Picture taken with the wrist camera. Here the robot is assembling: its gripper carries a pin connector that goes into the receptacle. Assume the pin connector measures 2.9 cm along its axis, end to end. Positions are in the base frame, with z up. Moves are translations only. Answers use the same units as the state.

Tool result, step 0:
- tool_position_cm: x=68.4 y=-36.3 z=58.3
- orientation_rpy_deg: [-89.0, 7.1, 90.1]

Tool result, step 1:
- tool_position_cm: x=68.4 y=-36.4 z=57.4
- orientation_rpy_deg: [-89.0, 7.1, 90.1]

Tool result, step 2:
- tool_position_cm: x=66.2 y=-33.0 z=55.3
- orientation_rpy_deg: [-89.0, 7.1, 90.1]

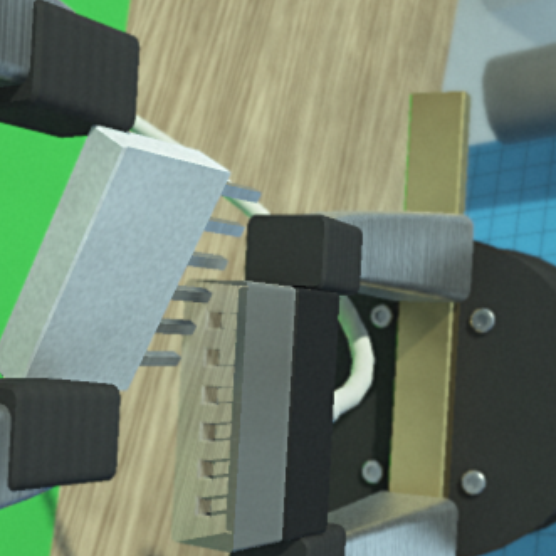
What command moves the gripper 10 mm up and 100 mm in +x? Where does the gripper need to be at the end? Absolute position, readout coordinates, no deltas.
x=76.2 y=-33.0 z=56.3
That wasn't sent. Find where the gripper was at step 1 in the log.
x=68.4 y=-36.4 z=57.4
